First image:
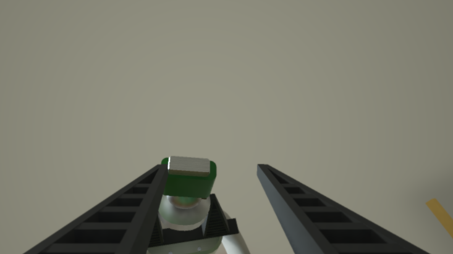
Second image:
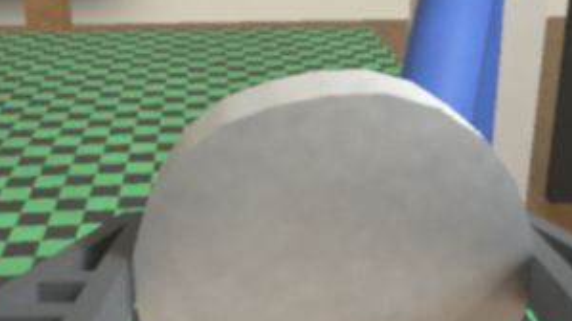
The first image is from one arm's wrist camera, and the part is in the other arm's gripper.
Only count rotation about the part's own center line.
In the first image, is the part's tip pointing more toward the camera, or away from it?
toward

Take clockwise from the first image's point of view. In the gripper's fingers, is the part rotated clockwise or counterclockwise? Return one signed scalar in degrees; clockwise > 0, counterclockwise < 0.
11

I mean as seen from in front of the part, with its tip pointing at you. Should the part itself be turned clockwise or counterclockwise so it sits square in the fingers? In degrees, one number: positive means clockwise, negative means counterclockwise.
-11

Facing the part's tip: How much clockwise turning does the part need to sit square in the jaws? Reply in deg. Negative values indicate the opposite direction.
-11

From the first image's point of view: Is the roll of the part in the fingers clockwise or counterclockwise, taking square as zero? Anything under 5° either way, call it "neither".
clockwise
